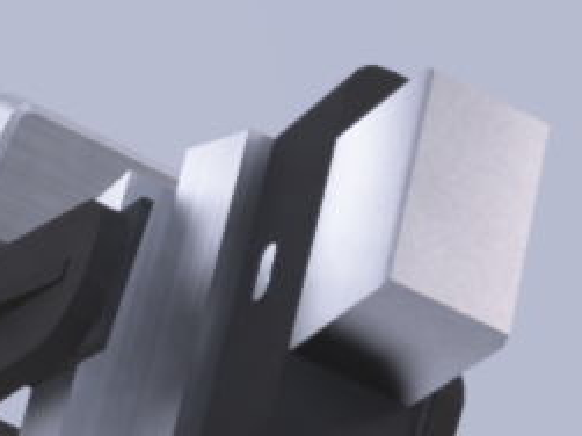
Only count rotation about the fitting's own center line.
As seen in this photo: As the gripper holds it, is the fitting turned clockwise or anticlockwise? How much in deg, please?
0°
